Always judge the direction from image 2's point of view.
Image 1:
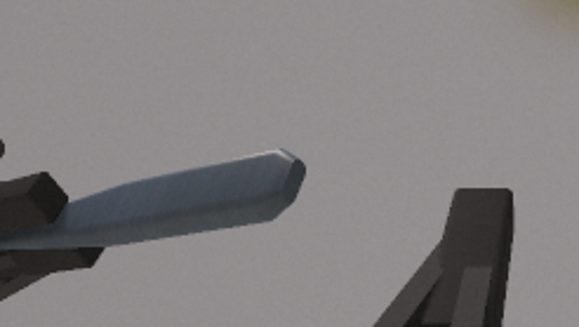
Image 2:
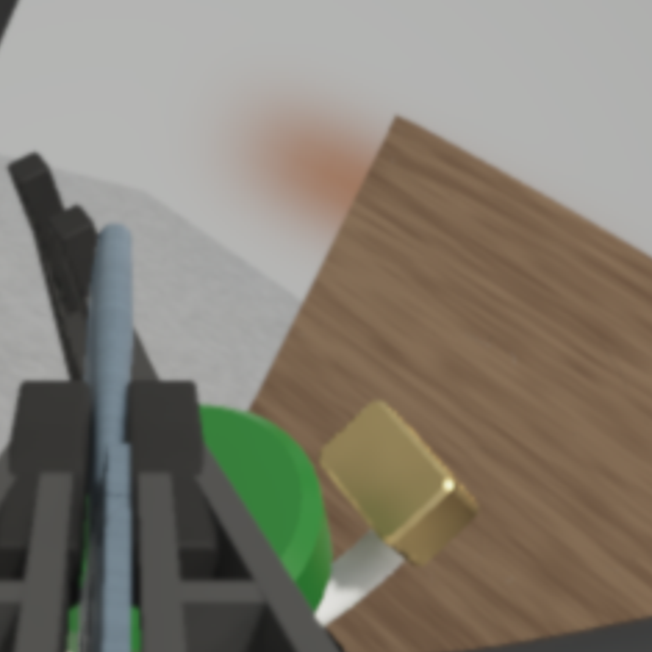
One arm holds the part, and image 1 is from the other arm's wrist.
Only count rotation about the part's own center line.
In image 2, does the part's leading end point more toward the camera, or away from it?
away
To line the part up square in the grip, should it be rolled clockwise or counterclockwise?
counterclockwise
